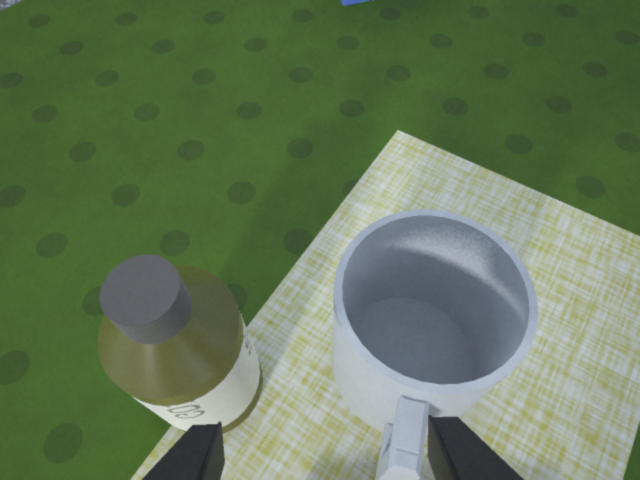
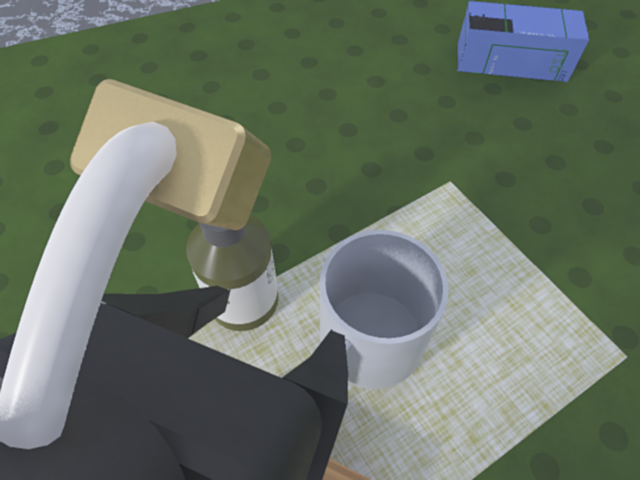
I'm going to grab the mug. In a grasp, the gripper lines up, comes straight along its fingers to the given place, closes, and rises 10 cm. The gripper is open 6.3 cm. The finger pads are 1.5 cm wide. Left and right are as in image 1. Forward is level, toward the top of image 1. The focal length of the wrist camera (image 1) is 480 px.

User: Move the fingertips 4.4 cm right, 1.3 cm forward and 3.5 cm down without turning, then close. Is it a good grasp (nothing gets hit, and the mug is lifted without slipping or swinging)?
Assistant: Yes

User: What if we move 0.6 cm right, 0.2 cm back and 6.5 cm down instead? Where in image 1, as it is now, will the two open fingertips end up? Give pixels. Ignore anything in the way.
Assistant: [265, 473] and [415, 468]

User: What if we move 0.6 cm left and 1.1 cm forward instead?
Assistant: [207, 403] and [403, 397]

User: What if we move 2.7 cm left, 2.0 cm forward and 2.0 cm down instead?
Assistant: [165, 392] and [337, 386]
